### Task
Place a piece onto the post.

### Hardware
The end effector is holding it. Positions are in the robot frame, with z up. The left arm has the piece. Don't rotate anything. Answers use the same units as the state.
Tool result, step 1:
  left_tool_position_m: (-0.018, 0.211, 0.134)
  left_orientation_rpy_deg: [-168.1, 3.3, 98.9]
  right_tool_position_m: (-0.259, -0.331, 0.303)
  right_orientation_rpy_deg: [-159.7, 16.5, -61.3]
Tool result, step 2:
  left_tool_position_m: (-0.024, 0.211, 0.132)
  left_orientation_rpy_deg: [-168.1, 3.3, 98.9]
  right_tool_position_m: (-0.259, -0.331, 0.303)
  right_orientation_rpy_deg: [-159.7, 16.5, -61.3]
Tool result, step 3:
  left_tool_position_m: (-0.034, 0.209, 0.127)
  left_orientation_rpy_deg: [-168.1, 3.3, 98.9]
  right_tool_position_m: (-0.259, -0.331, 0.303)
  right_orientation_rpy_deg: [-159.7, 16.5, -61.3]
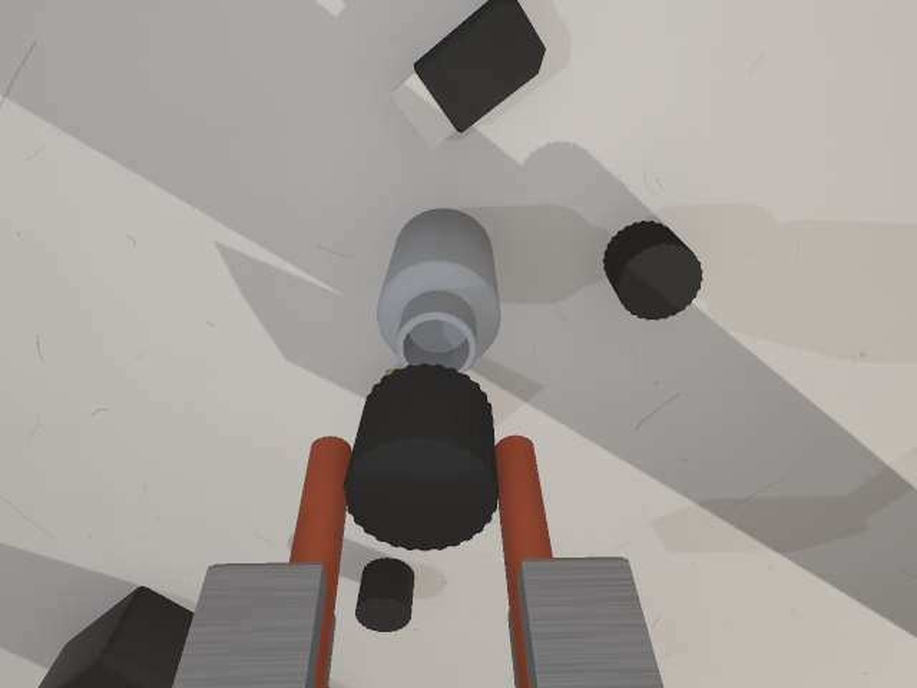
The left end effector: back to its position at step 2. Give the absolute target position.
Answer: (-0.024, 0.211, 0.132)
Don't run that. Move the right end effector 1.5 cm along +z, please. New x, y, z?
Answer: (-0.259, -0.331, 0.318)
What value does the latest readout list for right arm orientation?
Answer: [-159.7, 16.5, -61.3]
